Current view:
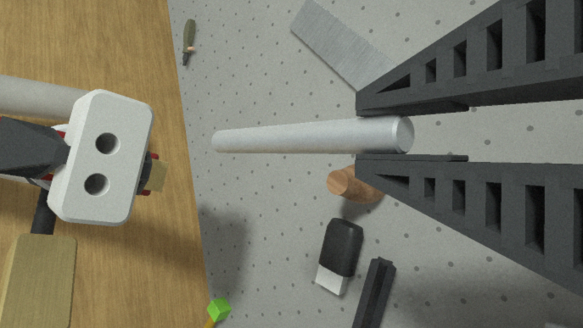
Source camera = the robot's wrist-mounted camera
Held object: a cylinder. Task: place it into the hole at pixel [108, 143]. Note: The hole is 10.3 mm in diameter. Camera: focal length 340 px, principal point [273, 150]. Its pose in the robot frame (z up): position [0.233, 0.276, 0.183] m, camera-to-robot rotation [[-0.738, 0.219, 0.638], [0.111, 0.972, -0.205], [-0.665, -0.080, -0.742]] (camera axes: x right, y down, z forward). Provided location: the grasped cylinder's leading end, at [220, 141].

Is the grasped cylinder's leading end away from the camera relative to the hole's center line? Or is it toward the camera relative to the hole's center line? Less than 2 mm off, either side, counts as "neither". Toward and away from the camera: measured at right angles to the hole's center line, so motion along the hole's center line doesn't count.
Away
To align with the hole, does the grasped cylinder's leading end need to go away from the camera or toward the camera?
Toward
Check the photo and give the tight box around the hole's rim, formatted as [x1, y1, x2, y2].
[96, 133, 119, 154]
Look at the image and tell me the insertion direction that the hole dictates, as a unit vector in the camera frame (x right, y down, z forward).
[-0.64, 0.00, 0.77]
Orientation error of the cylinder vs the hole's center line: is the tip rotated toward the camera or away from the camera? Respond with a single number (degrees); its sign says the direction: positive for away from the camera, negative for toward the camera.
0
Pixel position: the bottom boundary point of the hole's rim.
[108, 154]
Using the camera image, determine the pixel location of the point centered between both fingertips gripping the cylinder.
[366, 135]
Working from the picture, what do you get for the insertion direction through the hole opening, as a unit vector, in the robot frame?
[0.96, -0.23, -0.15]
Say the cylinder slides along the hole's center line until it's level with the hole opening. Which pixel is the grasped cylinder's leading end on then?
[159, 144]
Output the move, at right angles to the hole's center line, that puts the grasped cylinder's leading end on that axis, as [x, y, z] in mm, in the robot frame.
[4.1, 1.2, 24.6]
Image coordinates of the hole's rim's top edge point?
[107, 132]
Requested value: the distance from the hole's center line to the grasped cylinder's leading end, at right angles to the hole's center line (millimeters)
24.9 mm
